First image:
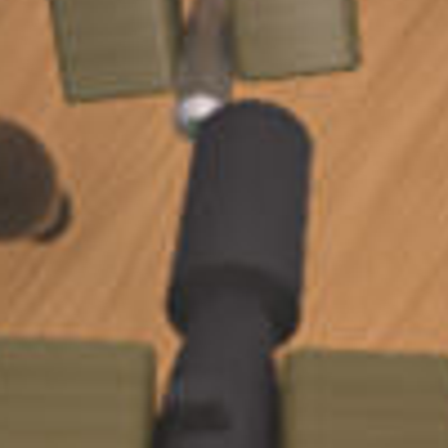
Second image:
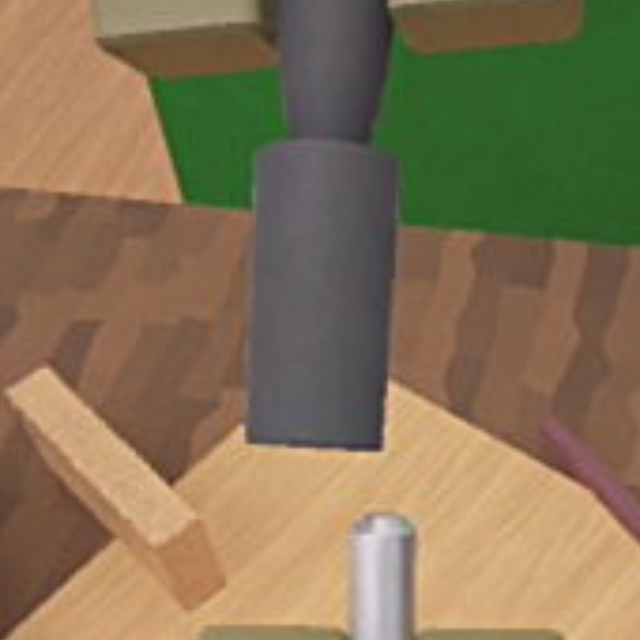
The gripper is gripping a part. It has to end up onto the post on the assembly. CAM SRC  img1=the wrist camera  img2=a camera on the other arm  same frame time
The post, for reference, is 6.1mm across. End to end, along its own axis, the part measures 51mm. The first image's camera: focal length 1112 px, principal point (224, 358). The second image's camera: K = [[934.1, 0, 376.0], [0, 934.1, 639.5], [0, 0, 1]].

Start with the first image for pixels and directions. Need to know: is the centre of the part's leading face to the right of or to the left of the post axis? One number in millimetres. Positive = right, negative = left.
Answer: 5.5

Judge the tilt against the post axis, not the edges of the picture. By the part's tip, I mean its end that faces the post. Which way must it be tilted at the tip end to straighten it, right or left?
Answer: left

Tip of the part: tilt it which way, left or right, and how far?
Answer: 2° to the left

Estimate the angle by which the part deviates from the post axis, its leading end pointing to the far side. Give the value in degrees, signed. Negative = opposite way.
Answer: -5

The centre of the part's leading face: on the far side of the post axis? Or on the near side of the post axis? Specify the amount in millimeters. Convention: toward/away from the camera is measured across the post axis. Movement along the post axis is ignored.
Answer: 2.3 mm to the near side

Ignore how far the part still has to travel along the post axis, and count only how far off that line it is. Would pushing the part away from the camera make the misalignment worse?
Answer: No

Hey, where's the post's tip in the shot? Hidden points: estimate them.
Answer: (200, 129)

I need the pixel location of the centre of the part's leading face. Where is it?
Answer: (253, 146)

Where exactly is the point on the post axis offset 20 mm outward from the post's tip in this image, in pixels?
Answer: (184, 252)

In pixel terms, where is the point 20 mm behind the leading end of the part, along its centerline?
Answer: (235, 292)

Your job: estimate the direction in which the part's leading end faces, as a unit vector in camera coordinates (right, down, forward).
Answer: [0.10, -0.75, 0.65]

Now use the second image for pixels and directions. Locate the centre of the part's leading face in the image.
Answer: (313, 448)

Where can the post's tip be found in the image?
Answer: (382, 514)

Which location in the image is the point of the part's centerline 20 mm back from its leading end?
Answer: (326, 195)

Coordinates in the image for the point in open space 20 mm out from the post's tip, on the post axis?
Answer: (385, 269)

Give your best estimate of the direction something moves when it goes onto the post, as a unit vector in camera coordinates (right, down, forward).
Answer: [-0.01, 0.97, 0.26]

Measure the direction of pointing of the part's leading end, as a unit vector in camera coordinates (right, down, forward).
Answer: [-0.06, 0.98, 0.19]

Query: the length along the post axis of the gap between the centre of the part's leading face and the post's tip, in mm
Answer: 5.7

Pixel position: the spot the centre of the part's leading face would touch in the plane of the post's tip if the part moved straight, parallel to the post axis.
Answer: (314, 515)

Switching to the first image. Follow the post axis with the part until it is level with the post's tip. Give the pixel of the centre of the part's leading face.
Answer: (255, 115)

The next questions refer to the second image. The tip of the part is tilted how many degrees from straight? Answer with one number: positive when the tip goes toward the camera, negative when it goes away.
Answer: +4°

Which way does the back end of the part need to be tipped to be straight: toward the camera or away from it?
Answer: The back end needs to be tipped toward the camera.

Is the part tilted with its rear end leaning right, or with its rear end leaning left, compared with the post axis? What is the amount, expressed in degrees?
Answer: 3° right

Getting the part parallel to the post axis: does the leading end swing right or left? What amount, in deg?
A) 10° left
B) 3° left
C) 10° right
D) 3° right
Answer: D
